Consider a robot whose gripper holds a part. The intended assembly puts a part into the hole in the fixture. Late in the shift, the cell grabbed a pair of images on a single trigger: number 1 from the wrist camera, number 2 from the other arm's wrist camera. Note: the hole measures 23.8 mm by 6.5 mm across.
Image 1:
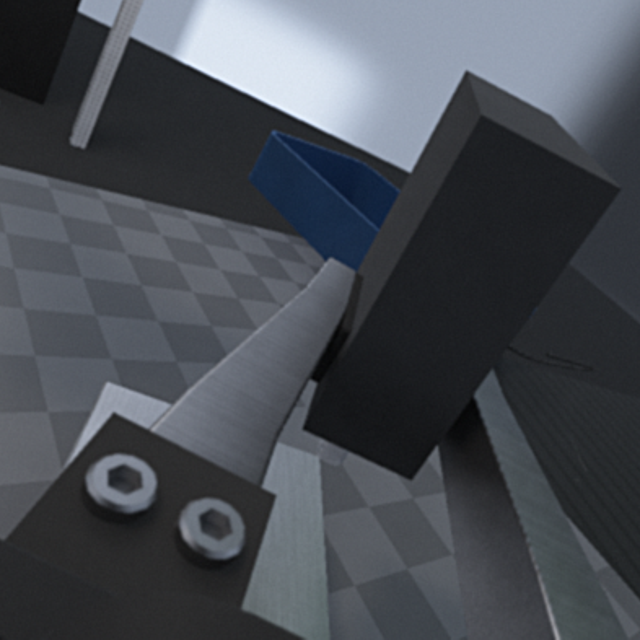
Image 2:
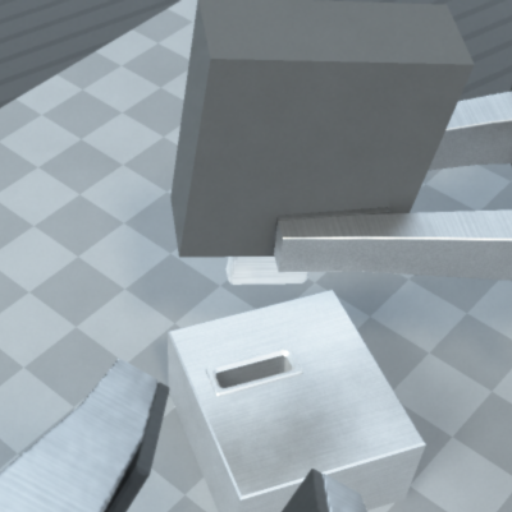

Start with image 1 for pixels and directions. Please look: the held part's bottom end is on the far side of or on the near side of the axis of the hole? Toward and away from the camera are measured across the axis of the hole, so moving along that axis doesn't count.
Near side

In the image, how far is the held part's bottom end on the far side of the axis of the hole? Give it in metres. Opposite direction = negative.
-0.0014

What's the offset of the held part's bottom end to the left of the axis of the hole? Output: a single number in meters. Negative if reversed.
-0.0125

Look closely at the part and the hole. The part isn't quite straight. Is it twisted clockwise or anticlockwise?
clockwise

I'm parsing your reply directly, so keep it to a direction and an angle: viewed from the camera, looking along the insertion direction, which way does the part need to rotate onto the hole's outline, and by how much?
counterclockwise 12.3°

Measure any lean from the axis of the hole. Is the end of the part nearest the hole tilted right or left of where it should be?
right

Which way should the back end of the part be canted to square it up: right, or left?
It should be canted right.

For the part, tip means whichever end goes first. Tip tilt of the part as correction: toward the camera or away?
As correction, the tip should be tilted 6.1° toward the camera.

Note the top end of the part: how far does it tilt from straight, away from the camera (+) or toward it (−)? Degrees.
-6.1°

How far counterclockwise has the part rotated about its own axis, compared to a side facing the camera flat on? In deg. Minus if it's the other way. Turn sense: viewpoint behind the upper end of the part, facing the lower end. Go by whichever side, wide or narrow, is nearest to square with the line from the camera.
11.3

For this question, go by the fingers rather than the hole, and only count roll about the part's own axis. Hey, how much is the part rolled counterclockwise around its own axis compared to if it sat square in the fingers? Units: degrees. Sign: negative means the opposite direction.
0.2
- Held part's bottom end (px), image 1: (335,428)
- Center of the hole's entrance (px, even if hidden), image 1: (242,479)
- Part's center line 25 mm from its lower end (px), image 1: (382,350)
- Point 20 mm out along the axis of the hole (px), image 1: (277,422)
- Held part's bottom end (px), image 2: (266,276)
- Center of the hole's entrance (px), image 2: (254,369)
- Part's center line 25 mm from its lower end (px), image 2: (283,215)
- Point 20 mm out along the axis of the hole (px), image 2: (258,327)
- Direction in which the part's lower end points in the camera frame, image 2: [-0.11, 0.57, 0.81]
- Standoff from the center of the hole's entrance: 0.0284 m
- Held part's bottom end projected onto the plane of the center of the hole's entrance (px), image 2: (259,338)
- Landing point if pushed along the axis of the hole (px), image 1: (281,510)
